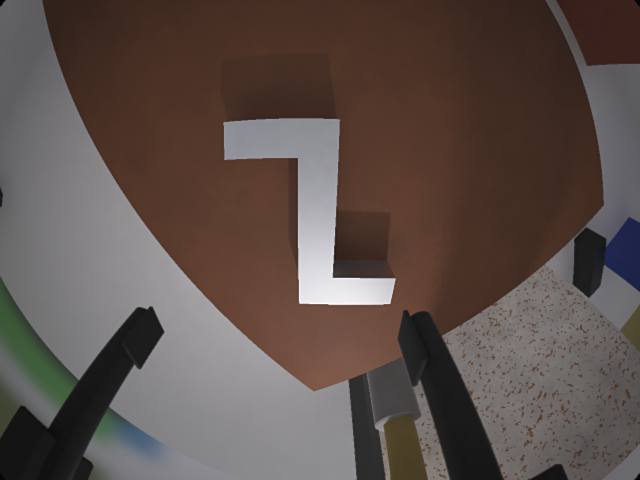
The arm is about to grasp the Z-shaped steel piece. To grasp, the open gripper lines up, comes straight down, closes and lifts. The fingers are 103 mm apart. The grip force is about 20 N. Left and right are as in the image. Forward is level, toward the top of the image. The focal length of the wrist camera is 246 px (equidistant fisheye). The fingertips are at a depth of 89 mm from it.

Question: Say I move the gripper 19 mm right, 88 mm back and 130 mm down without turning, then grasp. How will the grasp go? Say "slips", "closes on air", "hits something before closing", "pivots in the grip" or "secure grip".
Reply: closes on air

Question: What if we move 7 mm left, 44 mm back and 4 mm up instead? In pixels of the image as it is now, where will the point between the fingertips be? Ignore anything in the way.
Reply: [264, 394]

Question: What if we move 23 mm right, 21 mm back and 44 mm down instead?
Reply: [324, 303]
